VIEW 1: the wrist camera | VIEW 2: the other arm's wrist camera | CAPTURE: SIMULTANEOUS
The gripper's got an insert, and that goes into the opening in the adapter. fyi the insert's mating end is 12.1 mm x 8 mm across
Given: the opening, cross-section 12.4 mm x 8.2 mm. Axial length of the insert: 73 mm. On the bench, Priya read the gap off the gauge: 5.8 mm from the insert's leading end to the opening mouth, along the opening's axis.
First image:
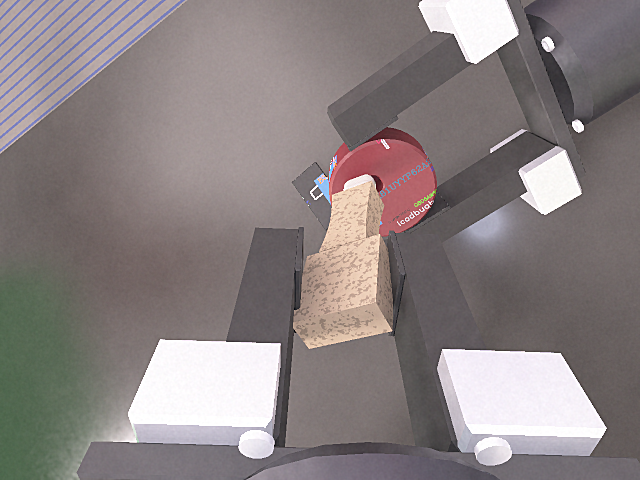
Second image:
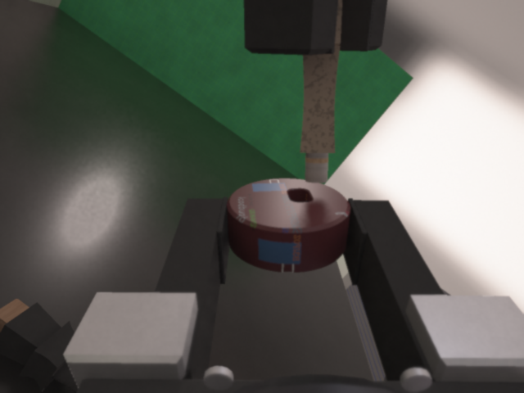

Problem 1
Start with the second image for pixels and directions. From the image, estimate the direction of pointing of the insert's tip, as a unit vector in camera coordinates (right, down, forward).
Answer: [0.01, 0.97, 0.25]

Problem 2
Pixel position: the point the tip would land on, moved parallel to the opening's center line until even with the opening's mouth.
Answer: (314, 194)

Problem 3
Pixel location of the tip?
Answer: (315, 179)

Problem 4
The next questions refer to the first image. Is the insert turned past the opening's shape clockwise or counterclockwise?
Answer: clockwise

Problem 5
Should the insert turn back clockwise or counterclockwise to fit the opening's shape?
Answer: counterclockwise

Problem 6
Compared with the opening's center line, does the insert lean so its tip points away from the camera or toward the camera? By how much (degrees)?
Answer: toward, 4 degrees

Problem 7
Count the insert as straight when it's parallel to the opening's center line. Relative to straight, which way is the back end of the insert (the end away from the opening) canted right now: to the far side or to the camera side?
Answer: Far side

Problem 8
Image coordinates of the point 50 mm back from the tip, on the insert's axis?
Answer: (348, 269)

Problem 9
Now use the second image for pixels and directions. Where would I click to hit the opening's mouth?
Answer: (299, 194)

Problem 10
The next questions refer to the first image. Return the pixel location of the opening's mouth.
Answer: (368, 189)

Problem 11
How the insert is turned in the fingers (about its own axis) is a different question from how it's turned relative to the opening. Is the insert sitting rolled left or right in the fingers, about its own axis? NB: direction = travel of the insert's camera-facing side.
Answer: left

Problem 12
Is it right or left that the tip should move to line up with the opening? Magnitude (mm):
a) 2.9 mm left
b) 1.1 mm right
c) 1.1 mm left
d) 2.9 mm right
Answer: d

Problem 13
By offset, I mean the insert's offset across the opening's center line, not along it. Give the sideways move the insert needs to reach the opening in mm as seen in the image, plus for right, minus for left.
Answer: +2.9 mm

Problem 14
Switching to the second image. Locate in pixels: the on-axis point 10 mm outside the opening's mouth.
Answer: (301, 169)

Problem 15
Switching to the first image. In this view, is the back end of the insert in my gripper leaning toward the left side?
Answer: Yes

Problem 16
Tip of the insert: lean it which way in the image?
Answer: Left

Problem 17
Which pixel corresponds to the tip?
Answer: (360, 185)

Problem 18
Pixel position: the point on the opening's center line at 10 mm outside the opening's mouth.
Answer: (370, 200)

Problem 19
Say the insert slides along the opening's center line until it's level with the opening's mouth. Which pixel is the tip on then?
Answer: (359, 179)

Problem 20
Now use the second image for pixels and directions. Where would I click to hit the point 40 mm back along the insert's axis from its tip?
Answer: (319, 64)

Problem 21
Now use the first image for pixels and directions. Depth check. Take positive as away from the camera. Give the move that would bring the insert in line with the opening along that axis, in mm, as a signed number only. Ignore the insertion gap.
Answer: +5.1

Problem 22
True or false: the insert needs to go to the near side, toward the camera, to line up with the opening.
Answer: False

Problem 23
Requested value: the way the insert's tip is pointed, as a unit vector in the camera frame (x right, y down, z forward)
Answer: [0.15, -0.62, 0.77]
